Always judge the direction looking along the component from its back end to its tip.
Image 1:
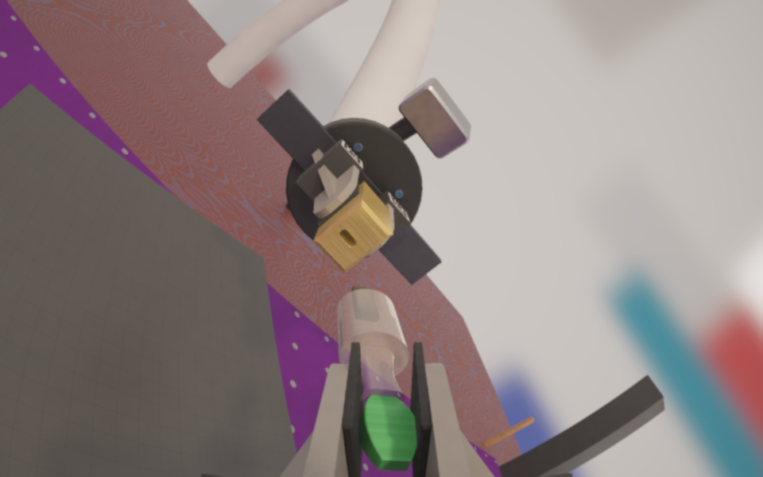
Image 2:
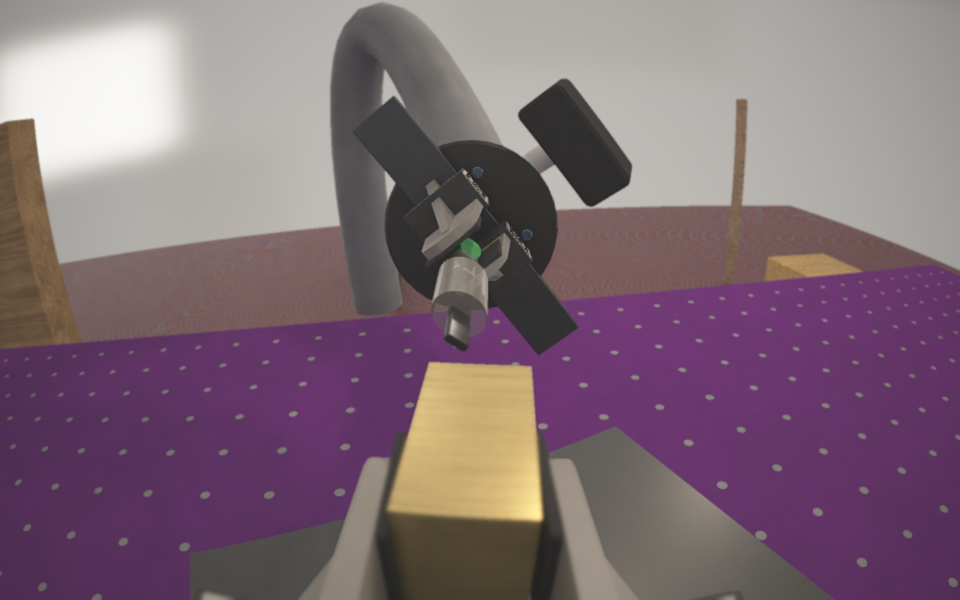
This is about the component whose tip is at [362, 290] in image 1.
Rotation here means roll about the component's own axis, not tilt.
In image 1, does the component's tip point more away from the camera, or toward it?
away
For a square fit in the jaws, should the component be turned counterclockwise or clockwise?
counterclockwise
